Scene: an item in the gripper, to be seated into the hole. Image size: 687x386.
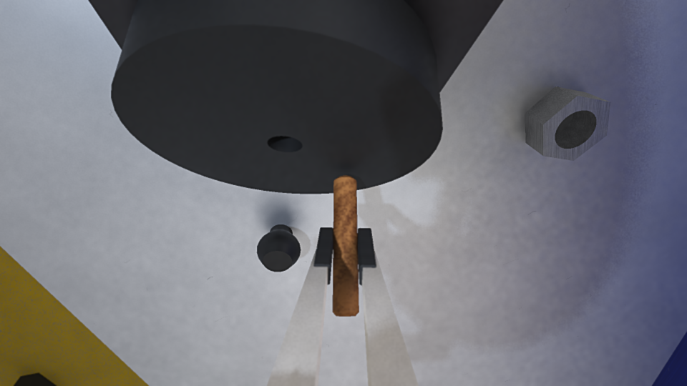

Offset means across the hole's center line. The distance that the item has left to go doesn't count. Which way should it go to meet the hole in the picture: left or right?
Left

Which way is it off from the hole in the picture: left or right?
Right

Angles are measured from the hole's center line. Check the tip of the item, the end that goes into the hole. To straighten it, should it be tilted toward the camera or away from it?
Toward the camera

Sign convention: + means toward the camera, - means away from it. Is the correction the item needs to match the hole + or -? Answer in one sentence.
The correction is +.
